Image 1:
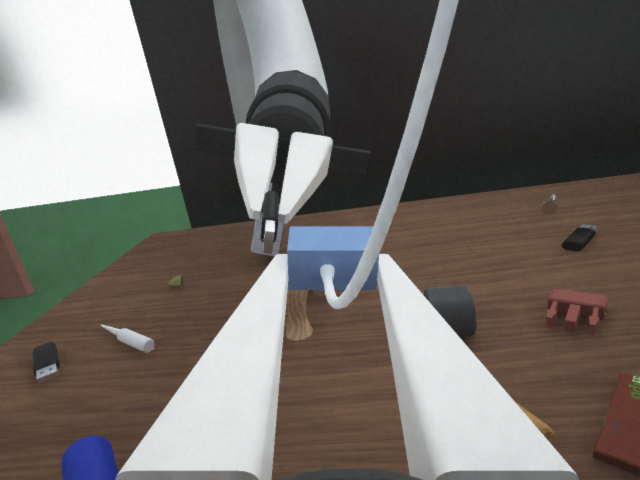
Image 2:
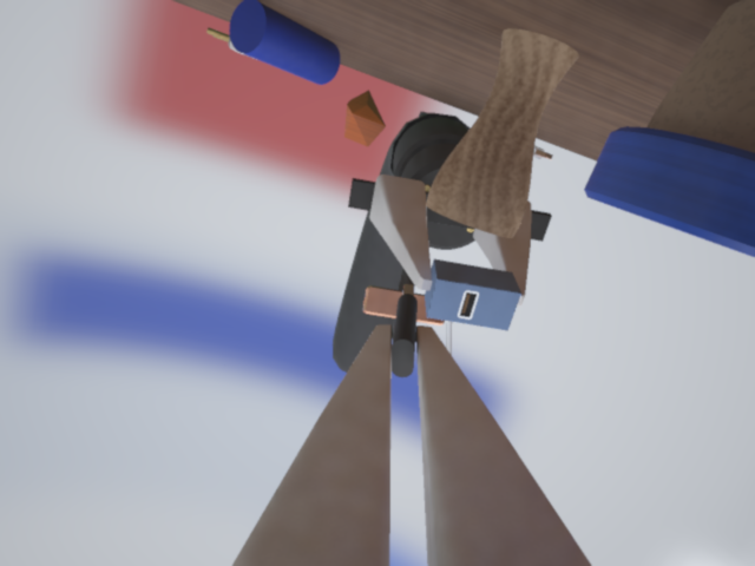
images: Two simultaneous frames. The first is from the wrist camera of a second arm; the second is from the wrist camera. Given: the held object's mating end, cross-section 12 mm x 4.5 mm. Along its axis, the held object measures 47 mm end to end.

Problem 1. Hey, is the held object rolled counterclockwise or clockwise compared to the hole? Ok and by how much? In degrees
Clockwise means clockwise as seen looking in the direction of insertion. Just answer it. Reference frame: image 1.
Counterclockwise, 9°
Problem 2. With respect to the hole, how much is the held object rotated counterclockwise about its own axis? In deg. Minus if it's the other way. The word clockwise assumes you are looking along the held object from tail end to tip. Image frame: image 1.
9
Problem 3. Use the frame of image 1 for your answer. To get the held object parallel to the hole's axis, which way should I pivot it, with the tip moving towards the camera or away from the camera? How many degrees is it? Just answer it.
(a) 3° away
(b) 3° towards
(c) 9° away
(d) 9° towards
a
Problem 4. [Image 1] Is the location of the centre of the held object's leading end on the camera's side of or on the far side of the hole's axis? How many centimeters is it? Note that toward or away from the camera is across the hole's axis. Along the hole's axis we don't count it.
Far side, 0.5 cm
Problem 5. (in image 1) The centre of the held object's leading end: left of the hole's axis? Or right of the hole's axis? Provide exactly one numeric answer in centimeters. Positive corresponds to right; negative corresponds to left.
-2.7
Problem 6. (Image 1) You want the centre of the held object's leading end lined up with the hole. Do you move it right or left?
Right
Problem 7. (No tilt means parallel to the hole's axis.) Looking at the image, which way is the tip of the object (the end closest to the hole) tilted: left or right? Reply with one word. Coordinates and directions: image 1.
right
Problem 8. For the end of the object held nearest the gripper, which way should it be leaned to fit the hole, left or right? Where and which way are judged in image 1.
right
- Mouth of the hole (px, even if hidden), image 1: [326, 245]
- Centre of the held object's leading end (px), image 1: [268, 242]
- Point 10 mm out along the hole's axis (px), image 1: [326, 234]
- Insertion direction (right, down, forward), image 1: [0.00, 0.52, -0.85]
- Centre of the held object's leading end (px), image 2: [408, 297]
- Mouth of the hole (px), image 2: [468, 305]
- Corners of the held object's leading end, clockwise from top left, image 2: [403, 283], [414, 284], [413, 310], [402, 309]
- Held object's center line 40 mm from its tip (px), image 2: [403, 347]
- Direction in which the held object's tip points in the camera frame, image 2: [0.10, -0.43, 0.90]
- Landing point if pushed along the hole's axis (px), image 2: [408, 290]
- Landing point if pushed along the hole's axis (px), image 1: [267, 249]
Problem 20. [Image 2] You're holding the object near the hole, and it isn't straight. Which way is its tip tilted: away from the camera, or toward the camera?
away
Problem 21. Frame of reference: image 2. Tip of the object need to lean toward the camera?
Yes
